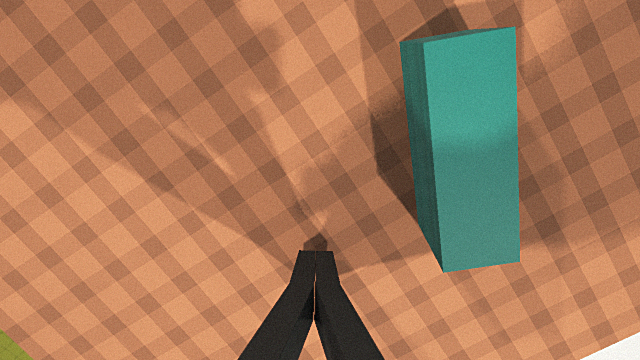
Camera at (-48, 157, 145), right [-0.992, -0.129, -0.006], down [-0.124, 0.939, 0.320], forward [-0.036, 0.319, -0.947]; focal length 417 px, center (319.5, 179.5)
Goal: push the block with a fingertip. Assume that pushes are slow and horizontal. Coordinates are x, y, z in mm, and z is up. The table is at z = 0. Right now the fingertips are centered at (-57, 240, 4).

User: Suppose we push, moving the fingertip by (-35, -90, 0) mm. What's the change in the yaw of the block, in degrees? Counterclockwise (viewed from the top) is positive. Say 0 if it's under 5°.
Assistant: -27
